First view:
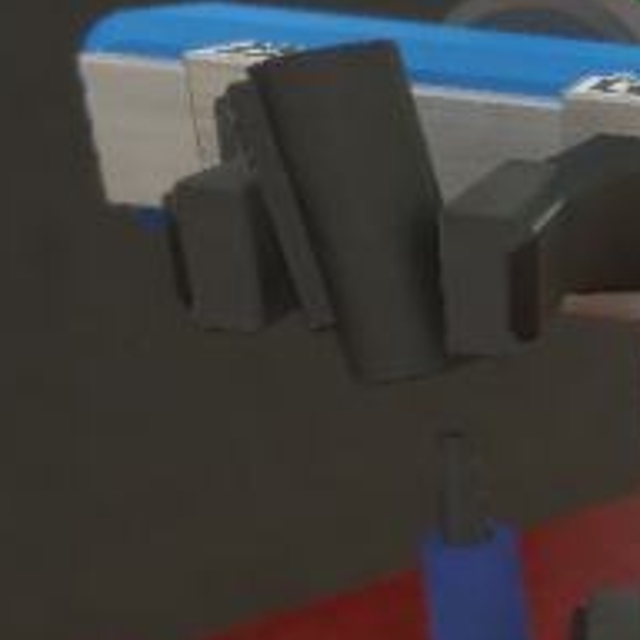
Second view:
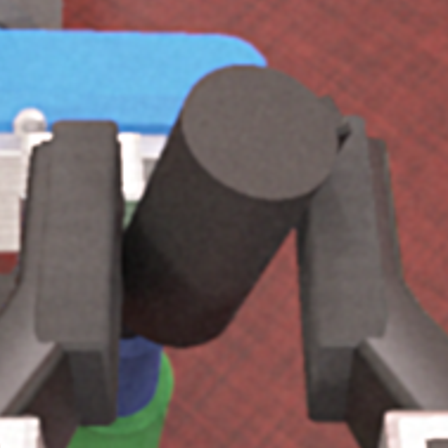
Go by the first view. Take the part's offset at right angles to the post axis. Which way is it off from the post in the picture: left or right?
Left

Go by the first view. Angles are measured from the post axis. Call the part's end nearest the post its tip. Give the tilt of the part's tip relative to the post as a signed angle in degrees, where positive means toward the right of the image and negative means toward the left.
+9°

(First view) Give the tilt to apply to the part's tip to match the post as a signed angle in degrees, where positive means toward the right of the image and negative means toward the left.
-9°

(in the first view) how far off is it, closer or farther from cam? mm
farther, 5 mm

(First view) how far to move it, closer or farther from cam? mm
closer, 5 mm
